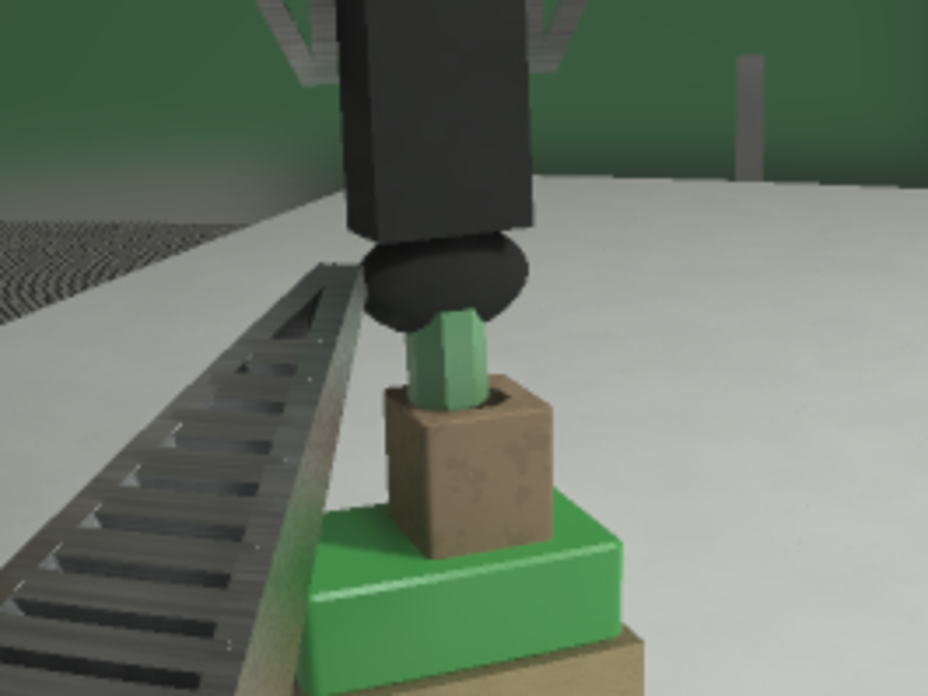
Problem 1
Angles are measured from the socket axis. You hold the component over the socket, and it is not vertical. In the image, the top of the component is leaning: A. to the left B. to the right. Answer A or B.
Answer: A

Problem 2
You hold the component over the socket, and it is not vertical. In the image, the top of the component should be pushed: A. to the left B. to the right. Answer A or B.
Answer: B

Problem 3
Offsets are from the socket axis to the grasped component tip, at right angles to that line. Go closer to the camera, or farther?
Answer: Farther.

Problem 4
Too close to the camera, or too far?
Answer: Too close.

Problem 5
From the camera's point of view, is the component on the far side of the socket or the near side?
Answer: The near side

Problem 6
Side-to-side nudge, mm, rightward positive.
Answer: 2.5 mm
